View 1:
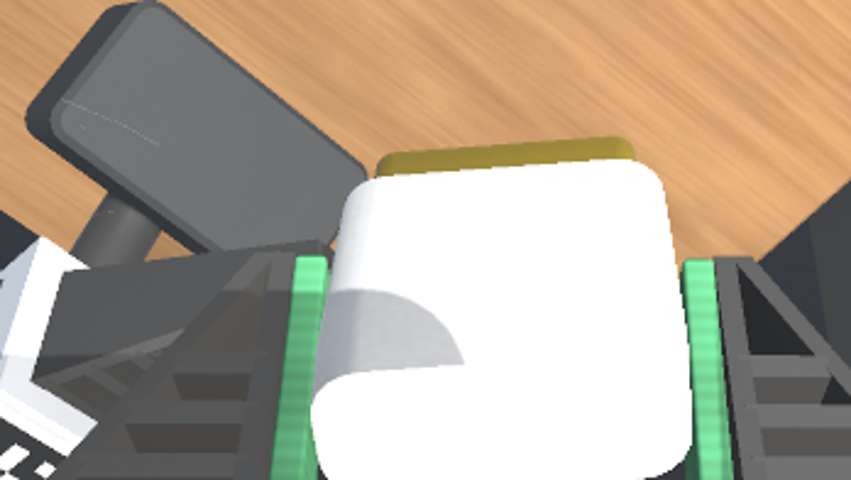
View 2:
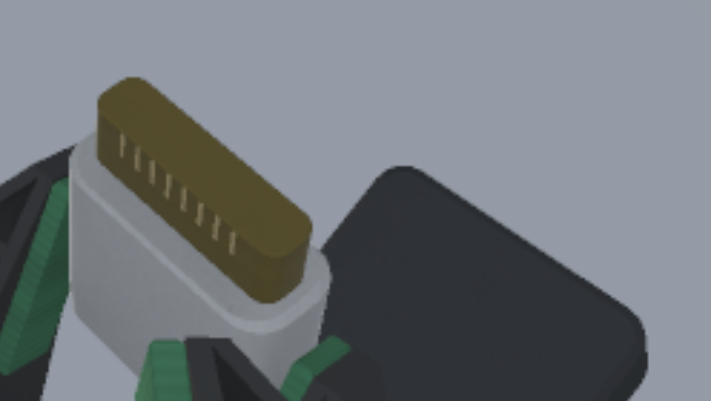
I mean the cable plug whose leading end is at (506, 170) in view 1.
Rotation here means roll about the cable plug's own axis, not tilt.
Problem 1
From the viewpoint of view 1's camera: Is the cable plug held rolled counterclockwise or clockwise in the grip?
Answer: counterclockwise
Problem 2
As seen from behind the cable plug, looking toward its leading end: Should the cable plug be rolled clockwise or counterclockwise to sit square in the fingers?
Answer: clockwise
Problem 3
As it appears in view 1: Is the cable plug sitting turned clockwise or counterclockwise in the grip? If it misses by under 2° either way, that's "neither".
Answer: counterclockwise
